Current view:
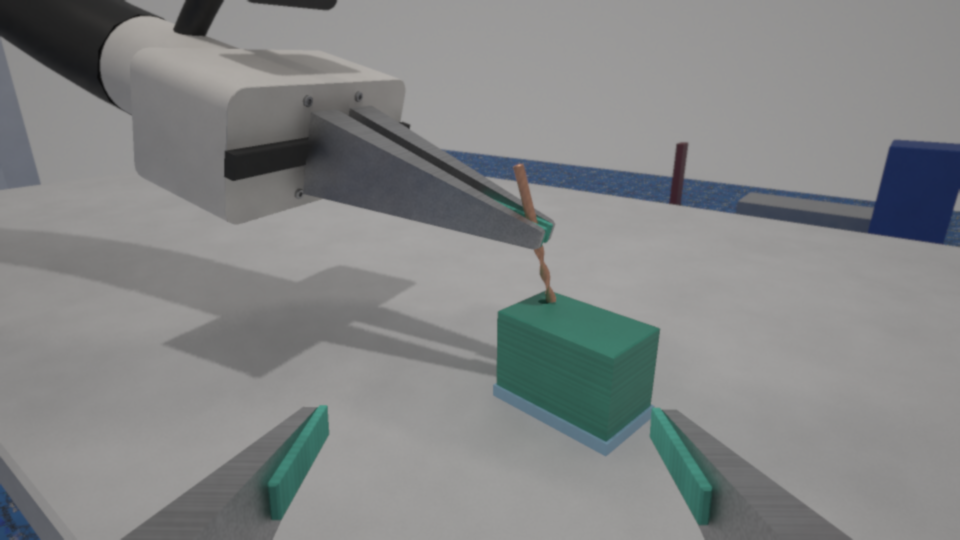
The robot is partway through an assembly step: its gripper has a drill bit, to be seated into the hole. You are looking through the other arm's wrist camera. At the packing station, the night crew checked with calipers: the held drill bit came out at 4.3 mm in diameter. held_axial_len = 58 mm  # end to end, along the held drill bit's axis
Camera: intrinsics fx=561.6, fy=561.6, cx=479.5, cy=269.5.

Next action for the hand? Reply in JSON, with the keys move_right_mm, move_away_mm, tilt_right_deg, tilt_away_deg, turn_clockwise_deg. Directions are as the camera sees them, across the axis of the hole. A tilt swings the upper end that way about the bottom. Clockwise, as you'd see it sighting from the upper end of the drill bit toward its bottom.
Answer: {"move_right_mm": -3.1, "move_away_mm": 1.3, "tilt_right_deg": 16, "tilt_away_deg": -6, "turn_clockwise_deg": 0}
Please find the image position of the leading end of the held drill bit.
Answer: (551, 301)
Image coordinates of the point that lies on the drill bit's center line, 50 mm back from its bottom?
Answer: (523, 185)
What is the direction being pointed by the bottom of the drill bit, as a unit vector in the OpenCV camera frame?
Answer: [0.25, 0.94, 0.22]
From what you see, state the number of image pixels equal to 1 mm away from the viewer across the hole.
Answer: 0.9
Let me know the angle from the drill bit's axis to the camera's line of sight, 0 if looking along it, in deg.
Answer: 73°
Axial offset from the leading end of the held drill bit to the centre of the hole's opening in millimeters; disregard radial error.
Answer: 0.8 mm
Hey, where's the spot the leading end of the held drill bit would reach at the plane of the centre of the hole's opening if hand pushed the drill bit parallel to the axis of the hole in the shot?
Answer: (551, 303)
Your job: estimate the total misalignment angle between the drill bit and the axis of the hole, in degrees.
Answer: 17°
